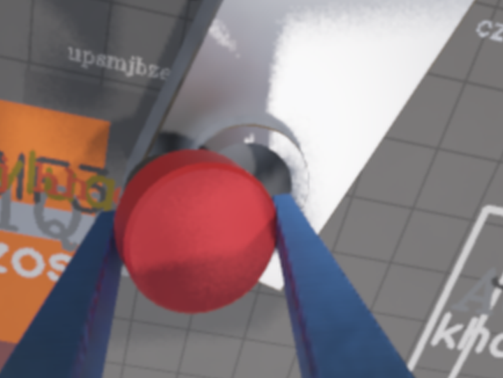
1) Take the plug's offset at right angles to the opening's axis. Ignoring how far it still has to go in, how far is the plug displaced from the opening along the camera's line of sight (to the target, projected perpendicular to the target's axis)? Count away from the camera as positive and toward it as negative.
-2.7 mm
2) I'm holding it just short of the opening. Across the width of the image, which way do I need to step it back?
To the right.
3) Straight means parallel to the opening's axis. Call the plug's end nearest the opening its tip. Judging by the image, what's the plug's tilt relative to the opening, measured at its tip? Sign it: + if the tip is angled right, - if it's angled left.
-18°
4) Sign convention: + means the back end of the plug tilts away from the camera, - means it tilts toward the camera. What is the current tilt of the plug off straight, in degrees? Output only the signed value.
-6
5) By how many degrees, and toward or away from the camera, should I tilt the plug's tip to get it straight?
6 degrees, toward the camera.
